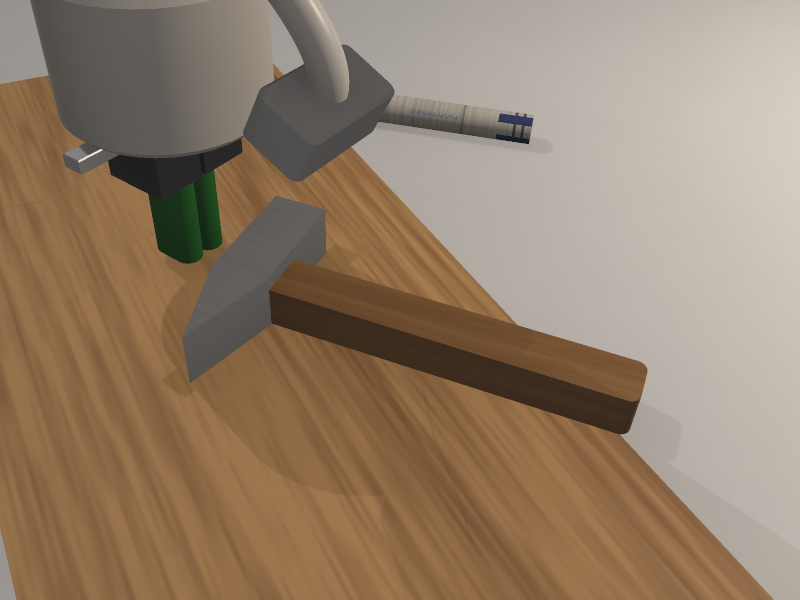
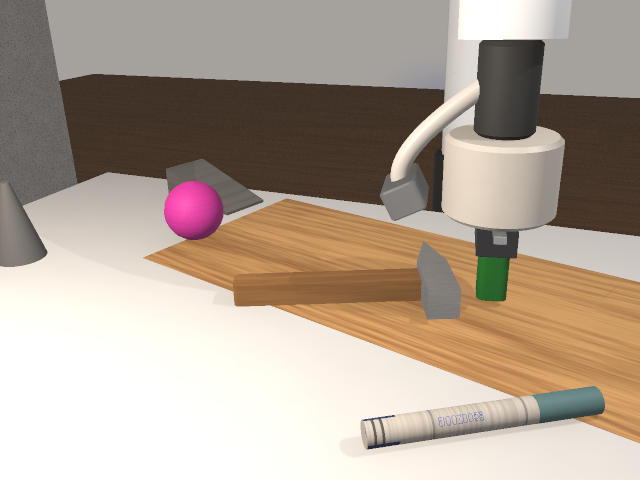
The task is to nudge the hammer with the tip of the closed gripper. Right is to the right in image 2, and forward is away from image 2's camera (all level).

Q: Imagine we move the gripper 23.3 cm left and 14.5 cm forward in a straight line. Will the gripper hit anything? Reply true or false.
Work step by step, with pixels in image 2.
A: Path of the gripper's tip: (490, 294) to (221, 232)
Height above the table: 0.6 cm to 0.6 cm
After 2.1 cm, a finger hits the hammer at (452, 271).
Answer: true
